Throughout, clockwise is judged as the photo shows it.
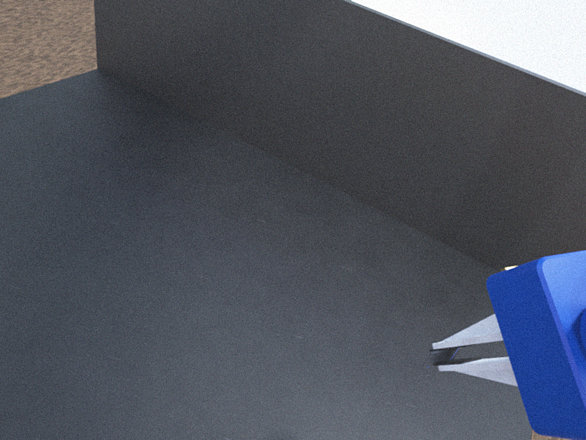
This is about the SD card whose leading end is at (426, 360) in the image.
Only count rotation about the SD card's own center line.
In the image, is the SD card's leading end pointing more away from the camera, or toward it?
toward

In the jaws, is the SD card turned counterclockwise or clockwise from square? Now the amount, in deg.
28.2° counterclockwise
